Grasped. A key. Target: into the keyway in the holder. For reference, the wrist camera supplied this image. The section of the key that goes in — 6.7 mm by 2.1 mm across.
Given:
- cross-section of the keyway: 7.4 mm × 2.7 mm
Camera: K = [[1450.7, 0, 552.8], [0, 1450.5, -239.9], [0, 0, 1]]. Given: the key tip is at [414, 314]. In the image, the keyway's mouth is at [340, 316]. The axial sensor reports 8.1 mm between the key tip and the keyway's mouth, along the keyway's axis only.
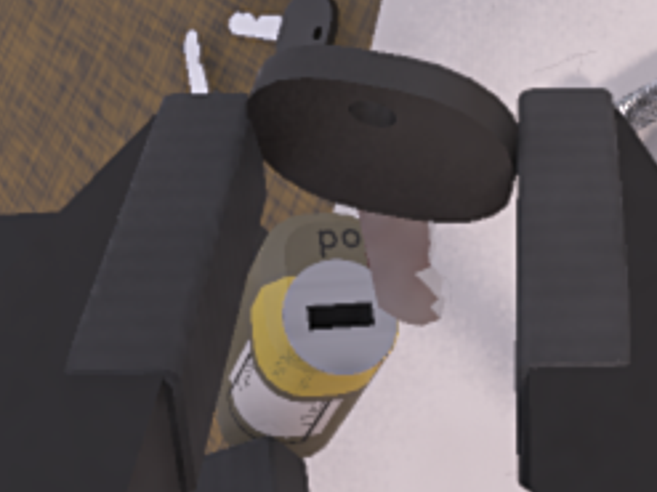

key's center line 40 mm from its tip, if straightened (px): [553, 109]
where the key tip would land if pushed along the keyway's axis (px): [392, 348]
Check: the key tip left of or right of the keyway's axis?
right
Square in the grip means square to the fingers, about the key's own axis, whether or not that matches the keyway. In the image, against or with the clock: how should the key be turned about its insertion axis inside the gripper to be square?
against the clock
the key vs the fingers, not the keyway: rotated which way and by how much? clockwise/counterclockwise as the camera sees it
clockwise, 12°
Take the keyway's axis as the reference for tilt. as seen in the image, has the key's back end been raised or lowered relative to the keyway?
it's been lowered.
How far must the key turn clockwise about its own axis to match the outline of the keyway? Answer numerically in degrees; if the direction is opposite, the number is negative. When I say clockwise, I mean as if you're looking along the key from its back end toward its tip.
-24
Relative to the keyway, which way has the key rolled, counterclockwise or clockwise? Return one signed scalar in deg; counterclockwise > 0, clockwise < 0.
-24
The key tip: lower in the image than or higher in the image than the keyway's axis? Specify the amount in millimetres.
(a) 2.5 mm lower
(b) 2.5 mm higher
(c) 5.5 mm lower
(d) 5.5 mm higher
a
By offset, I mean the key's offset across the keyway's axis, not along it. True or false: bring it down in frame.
False
